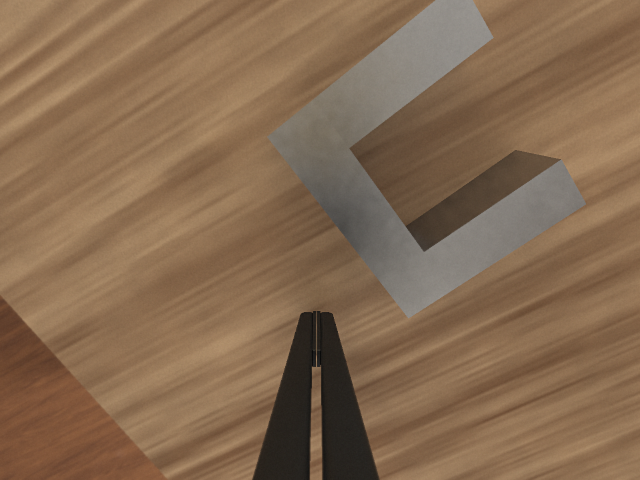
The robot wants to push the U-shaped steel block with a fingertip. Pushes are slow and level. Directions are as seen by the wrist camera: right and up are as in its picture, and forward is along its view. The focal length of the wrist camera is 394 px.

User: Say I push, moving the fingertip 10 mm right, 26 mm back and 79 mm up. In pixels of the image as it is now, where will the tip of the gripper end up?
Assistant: [345, 92]

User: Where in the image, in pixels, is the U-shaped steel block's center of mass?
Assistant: [405, 175]

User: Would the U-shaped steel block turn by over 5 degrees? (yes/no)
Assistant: yes

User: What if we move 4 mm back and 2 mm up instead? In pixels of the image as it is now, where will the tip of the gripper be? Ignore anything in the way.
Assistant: [316, 314]

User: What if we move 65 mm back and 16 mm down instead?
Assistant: [314, 444]
